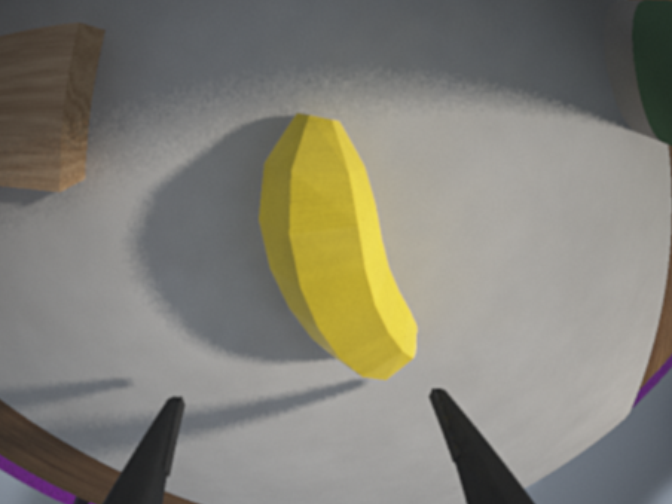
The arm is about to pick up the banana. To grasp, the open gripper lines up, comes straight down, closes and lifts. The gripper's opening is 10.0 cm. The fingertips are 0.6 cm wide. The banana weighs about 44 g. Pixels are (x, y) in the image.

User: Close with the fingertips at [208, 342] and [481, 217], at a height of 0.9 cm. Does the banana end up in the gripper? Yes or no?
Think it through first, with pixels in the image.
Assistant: Way in: clear.
The fingers overlap it by 1.8 cm from their tips.
Width at the pads: 3.1 cm
Once gripped, the pads press on it head-on.
Weight: about 44 g
Center of mass: [347, 282], 0.3 cm horizontally from the middle of where it's gripped
The pads can hold that.
Answer: Yes
